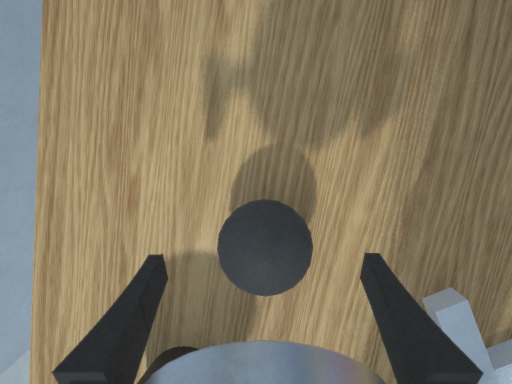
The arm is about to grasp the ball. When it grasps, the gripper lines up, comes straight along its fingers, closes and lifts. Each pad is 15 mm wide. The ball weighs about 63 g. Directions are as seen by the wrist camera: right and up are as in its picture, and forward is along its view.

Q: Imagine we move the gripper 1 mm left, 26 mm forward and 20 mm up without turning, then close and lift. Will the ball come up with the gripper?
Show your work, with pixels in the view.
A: Open fingertips: (177, 217) and (343, 216)
Their height above the table: 50 mm
Way in: clear.
The fingers overlap it by 8 mm from their tips.
They meet a corner or a slope.
That's too steep for friction to hold.
Answer: No.

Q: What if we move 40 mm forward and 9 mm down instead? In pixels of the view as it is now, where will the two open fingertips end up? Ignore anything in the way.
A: (185, 265) and (338, 264)

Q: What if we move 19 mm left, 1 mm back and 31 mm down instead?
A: (122, 335) and (320, 335)

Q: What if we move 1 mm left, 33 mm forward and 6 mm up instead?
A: (181, 241) and (340, 240)

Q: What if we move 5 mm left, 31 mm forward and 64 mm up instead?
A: (173, 138) and (333, 136)

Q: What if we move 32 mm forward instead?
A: (182, 252) and (342, 251)

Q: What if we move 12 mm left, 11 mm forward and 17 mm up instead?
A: (147, 225) and (329, 224)

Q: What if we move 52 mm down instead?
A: (165, 378) and (362, 378)

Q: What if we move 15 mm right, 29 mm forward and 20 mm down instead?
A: (208, 289) and (372, 288)
